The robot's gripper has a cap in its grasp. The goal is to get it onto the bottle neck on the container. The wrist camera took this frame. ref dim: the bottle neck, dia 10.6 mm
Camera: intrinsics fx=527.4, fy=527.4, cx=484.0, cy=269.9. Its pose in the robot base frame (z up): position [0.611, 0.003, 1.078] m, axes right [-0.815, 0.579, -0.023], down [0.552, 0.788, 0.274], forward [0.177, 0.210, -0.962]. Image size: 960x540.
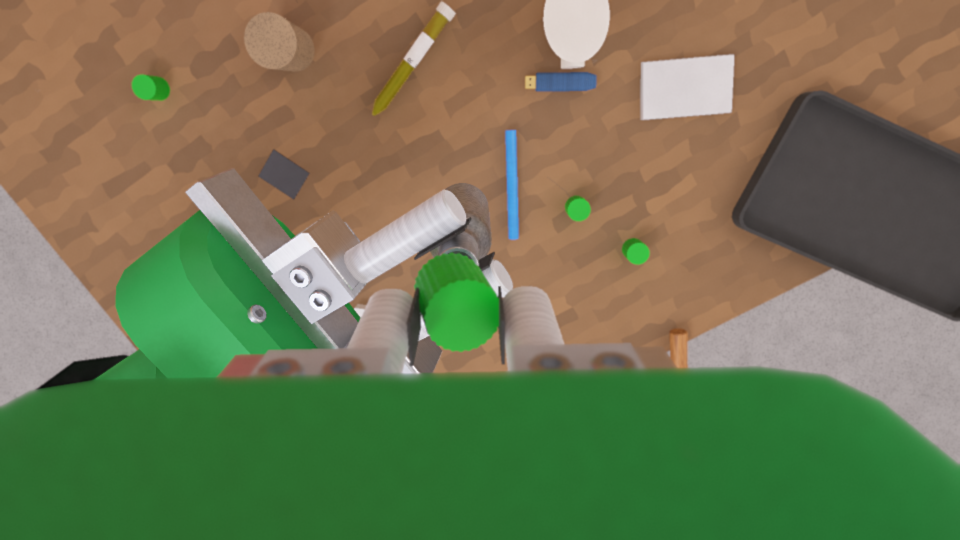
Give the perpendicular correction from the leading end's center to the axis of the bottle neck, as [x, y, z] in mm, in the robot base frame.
[-0.9, 1.1, -0.1]
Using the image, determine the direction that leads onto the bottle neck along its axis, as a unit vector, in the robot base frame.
[-0.02, -0.09, -1.00]
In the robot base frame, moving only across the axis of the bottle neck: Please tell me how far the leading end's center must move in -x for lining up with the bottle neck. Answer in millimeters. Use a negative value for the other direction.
1
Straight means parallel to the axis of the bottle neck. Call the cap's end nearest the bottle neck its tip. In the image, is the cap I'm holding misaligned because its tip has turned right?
No
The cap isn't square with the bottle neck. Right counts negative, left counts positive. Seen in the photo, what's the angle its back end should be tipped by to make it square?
13.1°
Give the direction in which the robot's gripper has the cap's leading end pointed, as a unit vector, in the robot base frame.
[0.16, -0.23, -0.96]
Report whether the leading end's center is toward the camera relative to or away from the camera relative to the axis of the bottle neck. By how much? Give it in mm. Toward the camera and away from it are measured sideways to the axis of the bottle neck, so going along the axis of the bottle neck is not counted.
0 mm
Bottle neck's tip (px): (457, 267)
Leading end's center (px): (449, 285)
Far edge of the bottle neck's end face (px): (455, 287)
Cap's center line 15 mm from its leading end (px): (463, 314)
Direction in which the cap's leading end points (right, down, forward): [-0.24, -0.36, 0.90]
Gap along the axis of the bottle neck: 13 mm
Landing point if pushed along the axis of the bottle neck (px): (451, 266)
